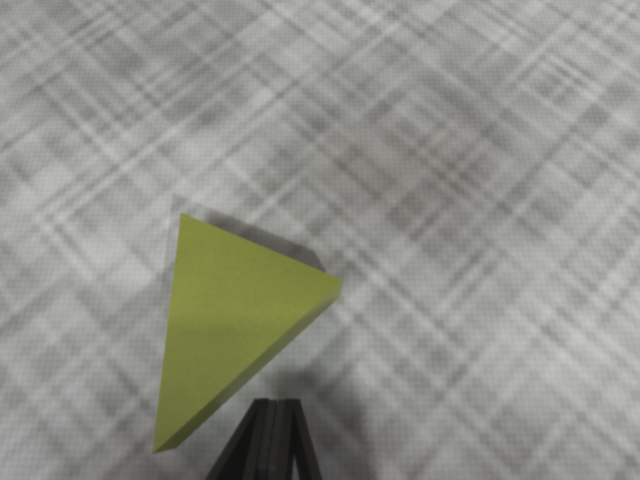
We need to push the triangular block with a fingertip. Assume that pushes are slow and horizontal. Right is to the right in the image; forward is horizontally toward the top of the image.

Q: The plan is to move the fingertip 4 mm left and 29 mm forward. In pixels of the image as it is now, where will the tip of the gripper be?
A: (267, 299)

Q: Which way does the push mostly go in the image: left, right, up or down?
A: up

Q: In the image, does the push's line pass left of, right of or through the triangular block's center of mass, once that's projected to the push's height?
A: Right of it

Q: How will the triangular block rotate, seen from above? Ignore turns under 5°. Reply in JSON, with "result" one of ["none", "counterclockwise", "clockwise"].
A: {"result": "counterclockwise"}

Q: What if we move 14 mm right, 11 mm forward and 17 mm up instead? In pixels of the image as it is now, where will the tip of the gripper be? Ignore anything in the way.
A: (342, 364)
